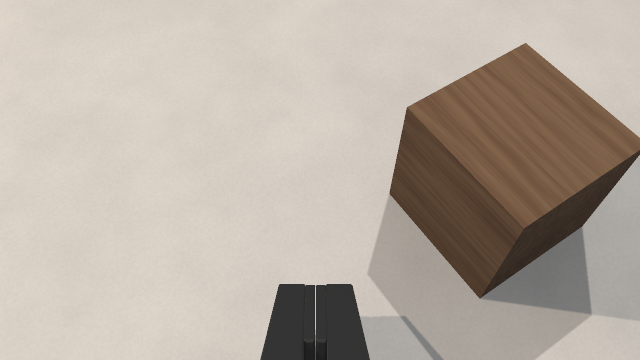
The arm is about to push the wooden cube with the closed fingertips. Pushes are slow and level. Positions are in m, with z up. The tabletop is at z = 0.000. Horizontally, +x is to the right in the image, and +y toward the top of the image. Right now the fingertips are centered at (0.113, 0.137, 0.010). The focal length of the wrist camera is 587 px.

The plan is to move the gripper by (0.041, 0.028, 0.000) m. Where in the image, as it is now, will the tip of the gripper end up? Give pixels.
(460, 215)

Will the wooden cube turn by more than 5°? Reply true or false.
false
